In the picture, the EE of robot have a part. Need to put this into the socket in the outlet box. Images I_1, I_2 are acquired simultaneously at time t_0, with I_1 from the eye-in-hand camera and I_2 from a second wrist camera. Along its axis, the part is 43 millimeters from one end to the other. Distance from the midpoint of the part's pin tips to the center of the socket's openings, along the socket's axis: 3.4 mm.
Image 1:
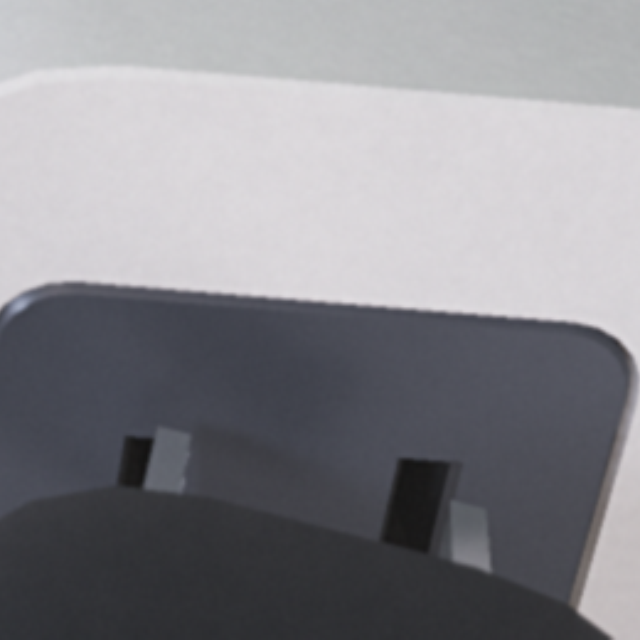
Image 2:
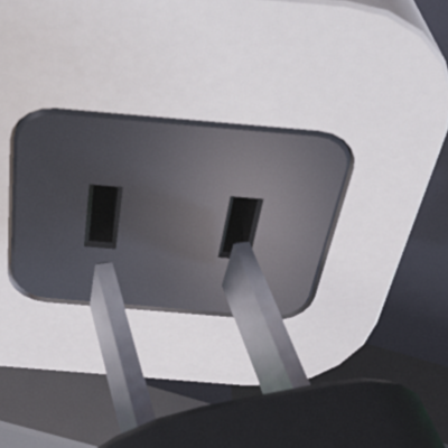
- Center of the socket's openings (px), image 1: [280, 516]
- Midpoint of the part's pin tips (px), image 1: [307, 524]
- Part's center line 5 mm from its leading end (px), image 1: [301, 592]
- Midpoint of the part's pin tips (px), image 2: [168, 270]
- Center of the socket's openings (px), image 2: [171, 223]
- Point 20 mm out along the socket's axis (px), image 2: [177, 420]
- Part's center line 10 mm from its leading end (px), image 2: [202, 372]
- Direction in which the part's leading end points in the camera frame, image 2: [-0.24, -0.64, 0.73]
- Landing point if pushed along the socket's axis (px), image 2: [167, 243]
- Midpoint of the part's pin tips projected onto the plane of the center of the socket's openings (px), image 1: [291, 471]
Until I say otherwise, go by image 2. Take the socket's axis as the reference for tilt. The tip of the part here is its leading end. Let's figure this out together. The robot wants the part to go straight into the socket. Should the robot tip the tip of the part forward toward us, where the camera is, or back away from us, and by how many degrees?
Back away from us, 10 degrees.
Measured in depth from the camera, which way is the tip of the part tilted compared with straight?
Toward the camera
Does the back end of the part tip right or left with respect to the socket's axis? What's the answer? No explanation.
Right
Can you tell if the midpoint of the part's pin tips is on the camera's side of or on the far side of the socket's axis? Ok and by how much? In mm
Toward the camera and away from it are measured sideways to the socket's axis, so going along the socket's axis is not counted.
2.6 mm to the far side
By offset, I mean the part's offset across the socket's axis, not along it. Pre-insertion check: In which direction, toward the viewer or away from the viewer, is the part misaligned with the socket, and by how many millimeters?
Away from the viewer, 2.6 mm
